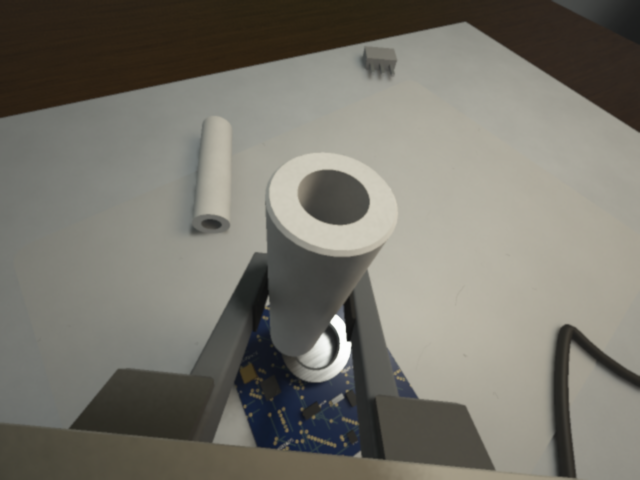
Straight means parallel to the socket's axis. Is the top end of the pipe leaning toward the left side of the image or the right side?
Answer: Right side
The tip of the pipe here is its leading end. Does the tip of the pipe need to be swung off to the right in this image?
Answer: Yes.
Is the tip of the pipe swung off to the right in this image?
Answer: No.
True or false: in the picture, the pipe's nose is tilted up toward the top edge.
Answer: False
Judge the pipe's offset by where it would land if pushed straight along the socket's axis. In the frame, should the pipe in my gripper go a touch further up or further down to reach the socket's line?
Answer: down
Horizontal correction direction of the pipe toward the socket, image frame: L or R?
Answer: R
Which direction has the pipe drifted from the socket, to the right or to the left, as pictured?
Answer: It has drifted to the left.
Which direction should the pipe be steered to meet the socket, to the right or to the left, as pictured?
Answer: It should be steered to the right.
